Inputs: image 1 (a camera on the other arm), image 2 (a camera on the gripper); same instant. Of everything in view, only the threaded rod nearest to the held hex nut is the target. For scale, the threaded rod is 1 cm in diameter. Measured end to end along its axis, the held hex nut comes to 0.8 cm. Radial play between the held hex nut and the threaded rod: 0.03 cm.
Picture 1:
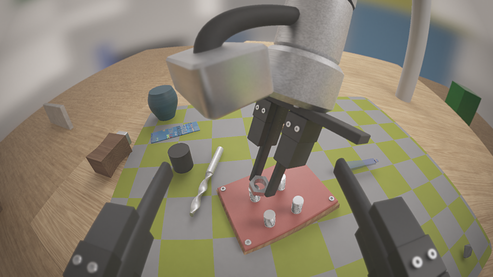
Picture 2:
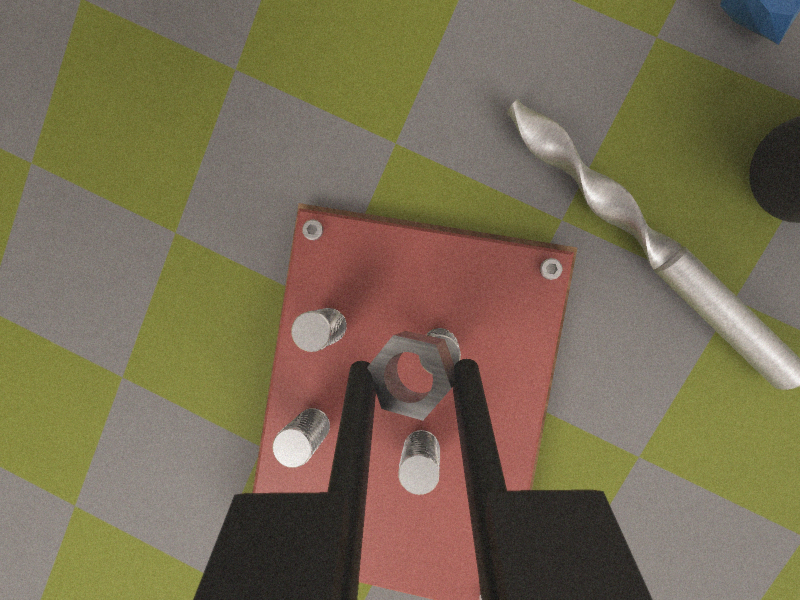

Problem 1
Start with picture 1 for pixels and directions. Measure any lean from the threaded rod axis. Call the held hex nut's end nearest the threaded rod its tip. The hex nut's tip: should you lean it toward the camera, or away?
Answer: toward
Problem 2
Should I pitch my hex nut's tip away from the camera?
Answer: No.
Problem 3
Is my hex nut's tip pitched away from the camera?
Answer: Yes.
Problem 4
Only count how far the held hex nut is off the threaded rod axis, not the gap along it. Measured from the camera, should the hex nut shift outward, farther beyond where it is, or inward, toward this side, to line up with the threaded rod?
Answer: Outward
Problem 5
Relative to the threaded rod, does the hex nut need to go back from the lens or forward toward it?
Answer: Back from the lens, 2.6 mm.
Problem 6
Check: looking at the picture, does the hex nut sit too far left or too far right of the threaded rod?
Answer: Too far right
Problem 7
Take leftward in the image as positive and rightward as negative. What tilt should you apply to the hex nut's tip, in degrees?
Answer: -8°
